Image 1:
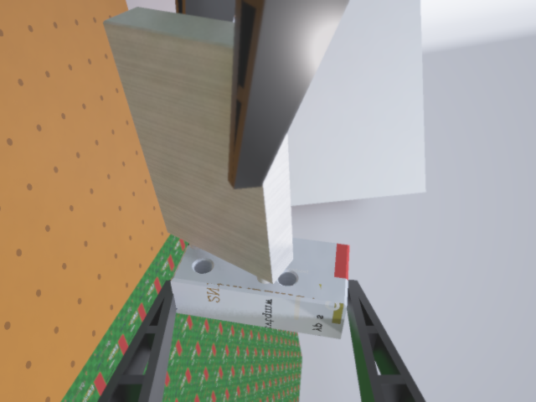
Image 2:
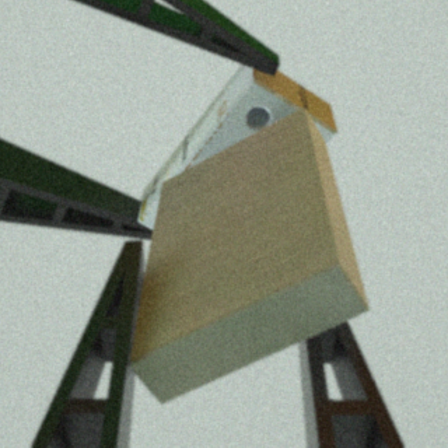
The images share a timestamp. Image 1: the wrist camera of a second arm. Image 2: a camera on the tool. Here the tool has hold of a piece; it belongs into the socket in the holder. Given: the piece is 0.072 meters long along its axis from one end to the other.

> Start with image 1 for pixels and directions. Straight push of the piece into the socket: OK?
Not yet. Swing the piece's tail end 5° right and 3° away from the camera, pivoting on its tip. Roll it 24° counterclockwise, as seen from its tail end. Move the piece 4 mm right and 2 mm toward the camera. Then push it straight in.
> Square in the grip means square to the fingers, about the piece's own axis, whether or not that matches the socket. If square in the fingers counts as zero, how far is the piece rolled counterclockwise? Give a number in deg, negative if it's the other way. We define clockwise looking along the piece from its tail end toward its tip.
31
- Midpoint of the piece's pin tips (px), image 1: [230, 260]
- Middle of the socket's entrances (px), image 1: [244, 271]
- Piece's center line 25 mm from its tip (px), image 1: [218, 199]
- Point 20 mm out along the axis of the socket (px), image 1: [243, 222]
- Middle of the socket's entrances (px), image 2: [227, 155]
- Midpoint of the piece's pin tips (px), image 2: [242, 149]
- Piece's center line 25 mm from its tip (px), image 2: [243, 198]
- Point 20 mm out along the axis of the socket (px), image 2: [227, 199]
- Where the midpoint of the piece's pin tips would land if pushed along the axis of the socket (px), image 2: [242, 144]
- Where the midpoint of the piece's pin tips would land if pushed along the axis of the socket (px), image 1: [230, 266]
